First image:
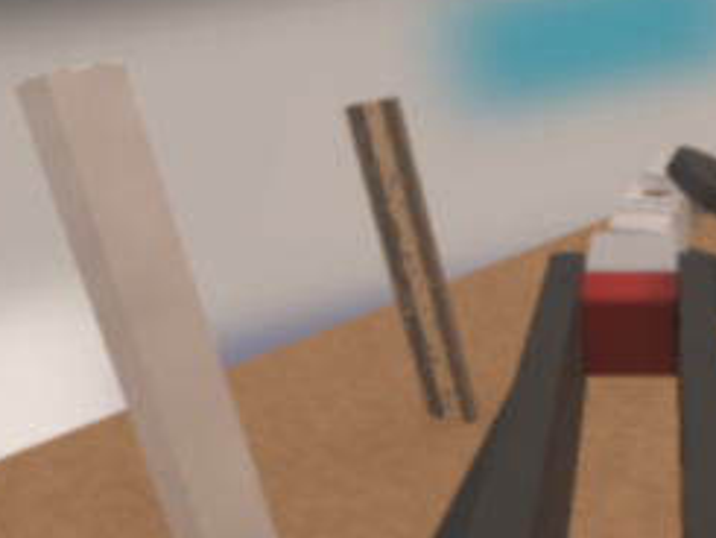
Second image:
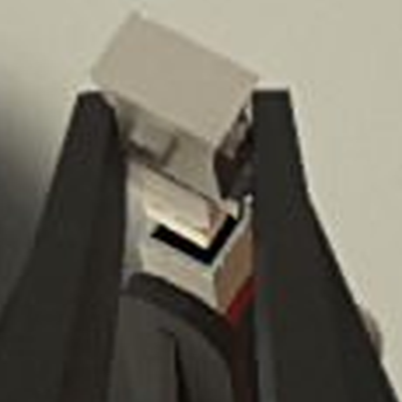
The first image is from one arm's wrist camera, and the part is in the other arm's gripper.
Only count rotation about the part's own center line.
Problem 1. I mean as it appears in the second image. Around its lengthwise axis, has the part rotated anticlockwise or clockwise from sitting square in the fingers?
Clockwise

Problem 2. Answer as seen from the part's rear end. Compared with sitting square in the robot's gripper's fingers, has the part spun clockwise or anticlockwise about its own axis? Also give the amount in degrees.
Clockwise, 31.4°
